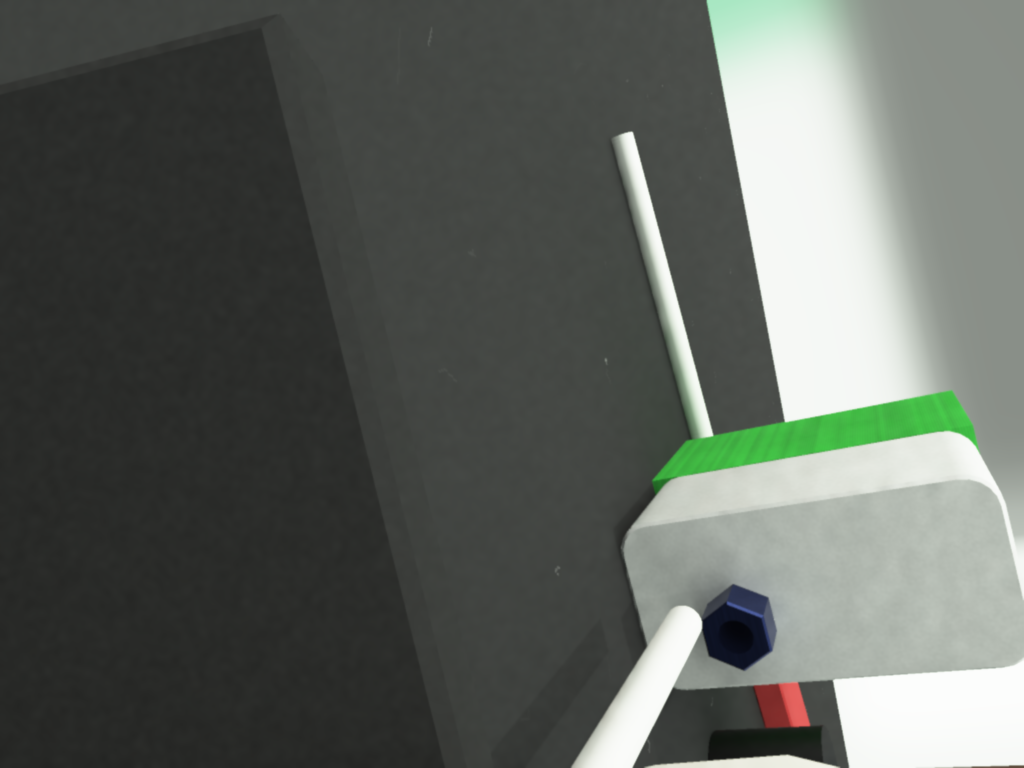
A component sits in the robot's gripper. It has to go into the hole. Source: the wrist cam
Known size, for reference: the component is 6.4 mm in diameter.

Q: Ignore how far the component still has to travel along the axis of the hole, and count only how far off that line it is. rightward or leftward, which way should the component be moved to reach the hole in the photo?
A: rightward
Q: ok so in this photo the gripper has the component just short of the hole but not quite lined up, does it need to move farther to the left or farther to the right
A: farther to the right
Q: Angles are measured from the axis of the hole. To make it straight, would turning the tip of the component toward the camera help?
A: Yes
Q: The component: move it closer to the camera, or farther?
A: Farther
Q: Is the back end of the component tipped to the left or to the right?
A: left
